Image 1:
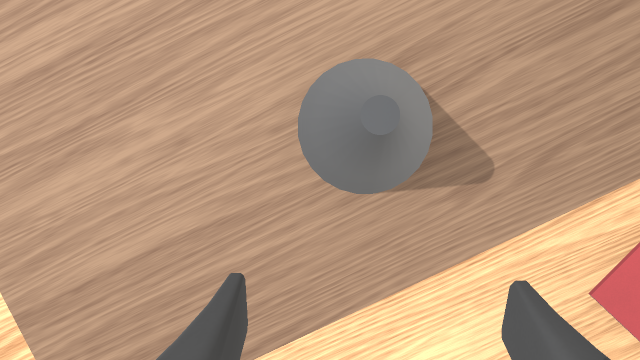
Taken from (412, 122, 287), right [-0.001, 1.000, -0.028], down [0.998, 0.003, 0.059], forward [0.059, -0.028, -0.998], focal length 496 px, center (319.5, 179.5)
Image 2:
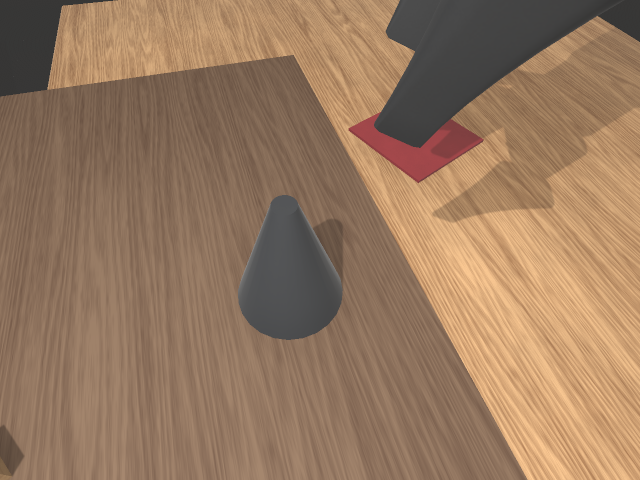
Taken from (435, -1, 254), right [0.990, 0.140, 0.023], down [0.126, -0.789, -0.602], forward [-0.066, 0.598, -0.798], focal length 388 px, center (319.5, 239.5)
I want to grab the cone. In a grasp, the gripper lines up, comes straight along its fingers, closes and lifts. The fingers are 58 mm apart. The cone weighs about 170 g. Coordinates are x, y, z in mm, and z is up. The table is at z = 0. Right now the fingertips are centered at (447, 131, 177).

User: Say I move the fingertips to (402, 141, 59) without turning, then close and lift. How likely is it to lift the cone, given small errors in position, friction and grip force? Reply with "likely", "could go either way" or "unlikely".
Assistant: likely

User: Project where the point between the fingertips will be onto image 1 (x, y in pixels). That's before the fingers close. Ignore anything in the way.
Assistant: (376, 127)

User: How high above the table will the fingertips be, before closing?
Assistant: 59 mm
